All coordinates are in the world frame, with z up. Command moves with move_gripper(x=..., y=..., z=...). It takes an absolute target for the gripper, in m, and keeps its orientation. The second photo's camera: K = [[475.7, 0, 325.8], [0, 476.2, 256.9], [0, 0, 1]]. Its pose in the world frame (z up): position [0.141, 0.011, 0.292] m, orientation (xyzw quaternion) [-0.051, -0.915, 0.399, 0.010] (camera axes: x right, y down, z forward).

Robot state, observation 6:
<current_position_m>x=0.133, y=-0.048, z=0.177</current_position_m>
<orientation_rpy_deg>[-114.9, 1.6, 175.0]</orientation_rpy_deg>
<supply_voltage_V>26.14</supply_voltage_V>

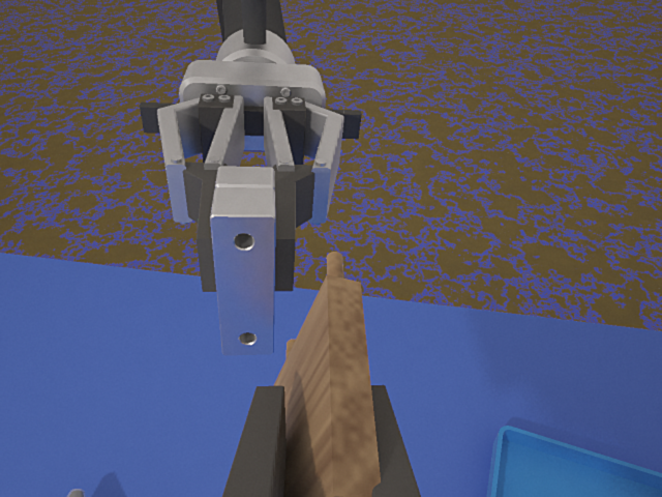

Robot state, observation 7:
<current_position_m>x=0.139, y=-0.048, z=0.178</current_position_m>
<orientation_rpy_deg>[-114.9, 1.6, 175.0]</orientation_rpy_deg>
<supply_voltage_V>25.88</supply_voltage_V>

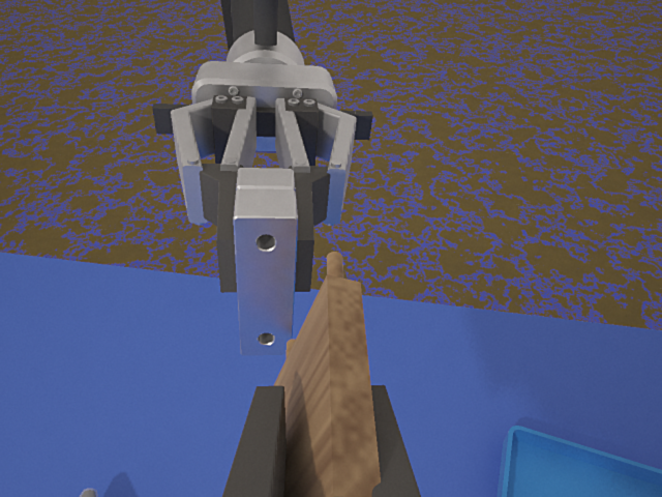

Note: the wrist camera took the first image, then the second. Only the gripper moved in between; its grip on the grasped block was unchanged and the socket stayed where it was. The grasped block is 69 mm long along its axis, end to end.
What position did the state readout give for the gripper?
x=0.139, y=-0.048, z=0.178

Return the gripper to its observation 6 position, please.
move_gripper(x=0.133, y=-0.048, z=0.177)
